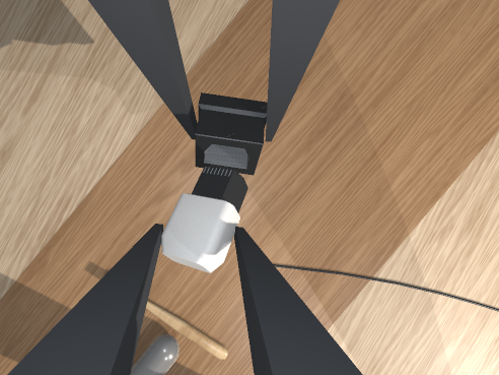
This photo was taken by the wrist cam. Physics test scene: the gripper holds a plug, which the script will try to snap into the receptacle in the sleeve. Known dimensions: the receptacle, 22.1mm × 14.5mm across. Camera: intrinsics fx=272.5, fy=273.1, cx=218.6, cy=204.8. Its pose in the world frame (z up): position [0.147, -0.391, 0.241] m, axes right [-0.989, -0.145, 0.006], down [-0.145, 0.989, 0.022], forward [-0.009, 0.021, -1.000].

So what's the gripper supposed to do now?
Swing the plug's rear end 14 degrees to the right and 8 degrees nearer to the camera, pivoting on its tip. Roll it 23 degrees clockwise, as seen from its rear end. Move the plug 1.7 mm nearer to the camera. Then slide it straight in.
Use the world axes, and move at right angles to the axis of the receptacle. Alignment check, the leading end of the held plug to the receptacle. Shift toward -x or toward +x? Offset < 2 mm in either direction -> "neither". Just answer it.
neither
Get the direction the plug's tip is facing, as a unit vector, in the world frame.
[-0.24, -0.89, -0.39]
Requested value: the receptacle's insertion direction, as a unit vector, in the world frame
[0.00, -0.85, -0.53]
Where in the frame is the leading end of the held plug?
(223, 176)
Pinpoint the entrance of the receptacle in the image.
(226, 156)
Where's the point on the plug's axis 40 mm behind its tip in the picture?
(190, 254)
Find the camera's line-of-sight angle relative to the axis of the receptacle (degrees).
49 degrees
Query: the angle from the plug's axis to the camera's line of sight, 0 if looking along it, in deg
62 degrees
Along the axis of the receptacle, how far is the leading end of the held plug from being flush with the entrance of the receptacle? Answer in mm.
10.8 mm
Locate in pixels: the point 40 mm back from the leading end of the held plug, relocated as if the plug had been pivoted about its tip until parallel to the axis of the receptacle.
(212, 256)
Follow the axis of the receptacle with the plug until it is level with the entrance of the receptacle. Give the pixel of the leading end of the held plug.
(226, 158)
